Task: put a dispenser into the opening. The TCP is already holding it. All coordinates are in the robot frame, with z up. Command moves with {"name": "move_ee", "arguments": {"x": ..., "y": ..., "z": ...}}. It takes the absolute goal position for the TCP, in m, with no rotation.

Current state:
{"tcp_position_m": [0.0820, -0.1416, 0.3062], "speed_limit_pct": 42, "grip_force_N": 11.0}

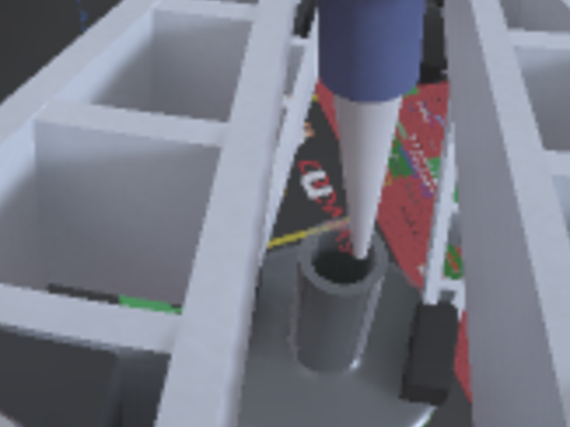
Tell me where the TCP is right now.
[0.0820, -0.1416, 0.3062]
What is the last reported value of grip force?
11.0 N
